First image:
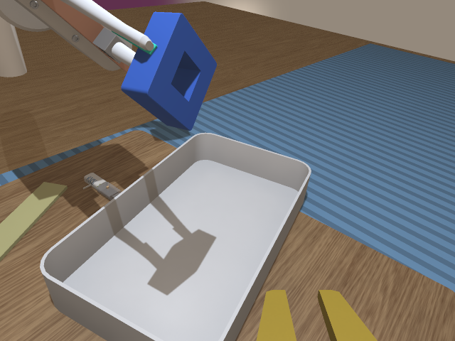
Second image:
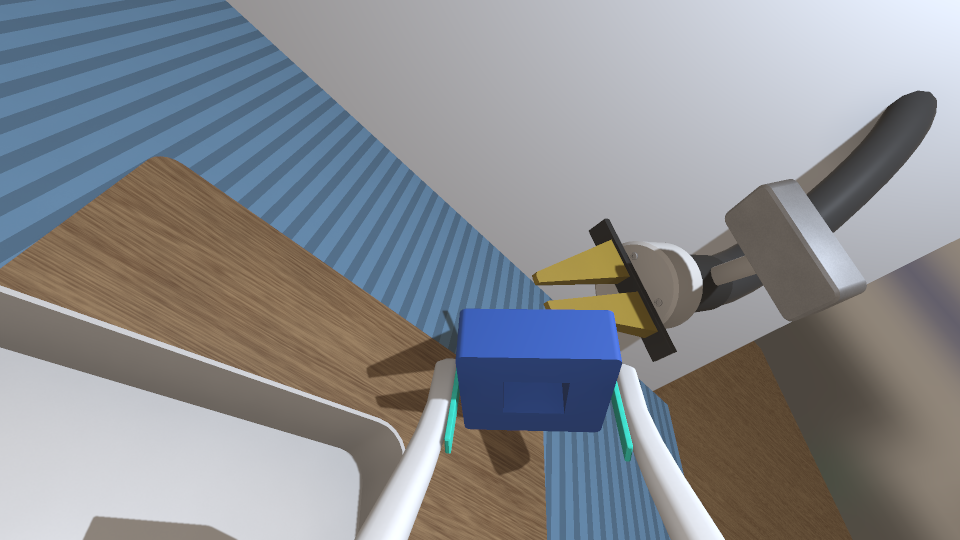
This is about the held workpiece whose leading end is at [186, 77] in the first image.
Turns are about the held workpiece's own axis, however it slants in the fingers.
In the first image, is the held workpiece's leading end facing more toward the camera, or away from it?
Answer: toward
